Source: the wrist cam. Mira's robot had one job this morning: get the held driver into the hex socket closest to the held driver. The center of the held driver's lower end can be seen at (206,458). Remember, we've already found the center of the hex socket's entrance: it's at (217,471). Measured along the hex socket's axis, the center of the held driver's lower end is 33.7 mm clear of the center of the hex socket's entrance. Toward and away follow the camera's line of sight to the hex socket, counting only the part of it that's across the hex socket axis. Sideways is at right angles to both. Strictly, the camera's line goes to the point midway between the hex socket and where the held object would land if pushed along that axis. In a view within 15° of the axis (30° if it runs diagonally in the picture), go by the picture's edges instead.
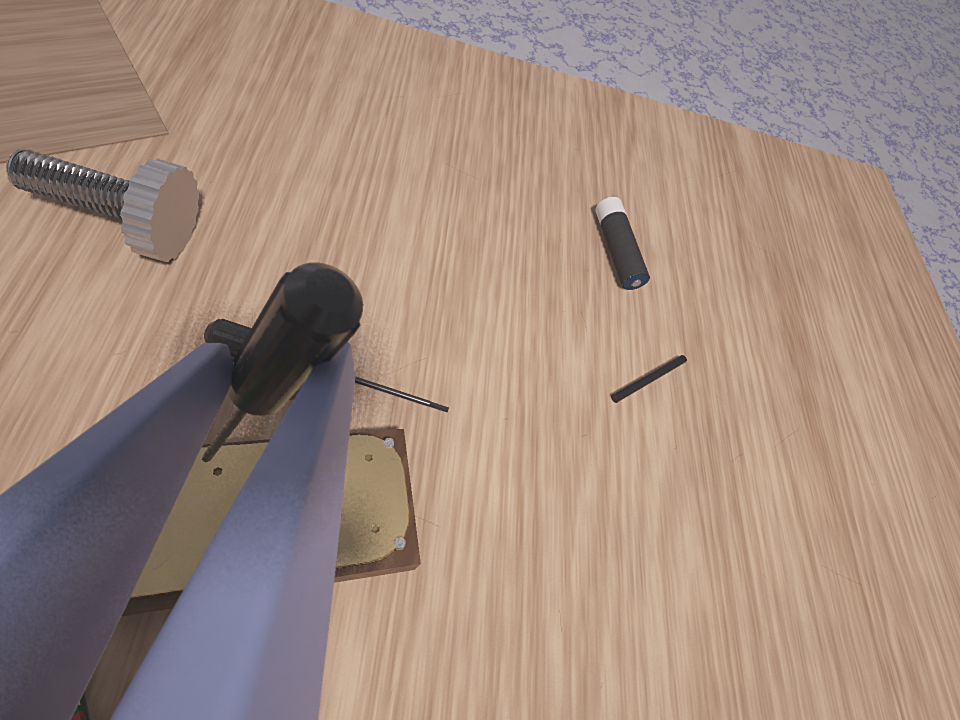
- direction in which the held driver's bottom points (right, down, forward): [-0.55, 0.38, 0.74]
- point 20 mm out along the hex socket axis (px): (209,455)
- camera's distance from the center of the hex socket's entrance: 24.8 cm
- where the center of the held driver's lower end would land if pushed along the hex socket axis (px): (220,485)
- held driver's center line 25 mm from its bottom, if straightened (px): (192,432)

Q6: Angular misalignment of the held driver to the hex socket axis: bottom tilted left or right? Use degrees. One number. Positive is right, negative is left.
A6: -14.5

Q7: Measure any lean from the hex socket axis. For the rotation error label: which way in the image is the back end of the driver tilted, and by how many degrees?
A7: Right, 14.5°

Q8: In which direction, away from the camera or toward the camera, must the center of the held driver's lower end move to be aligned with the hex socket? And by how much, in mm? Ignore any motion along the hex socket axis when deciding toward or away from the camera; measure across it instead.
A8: away, 5.8 mm

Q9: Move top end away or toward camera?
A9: away

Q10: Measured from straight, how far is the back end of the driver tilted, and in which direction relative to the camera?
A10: 12.7°, toward the camera

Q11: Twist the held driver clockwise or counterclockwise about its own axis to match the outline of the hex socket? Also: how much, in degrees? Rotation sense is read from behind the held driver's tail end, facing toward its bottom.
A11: Hard to tell from this view: probably between 7.0° clockwise and 25.0° counterclockwise. A closer look or another angle would help.
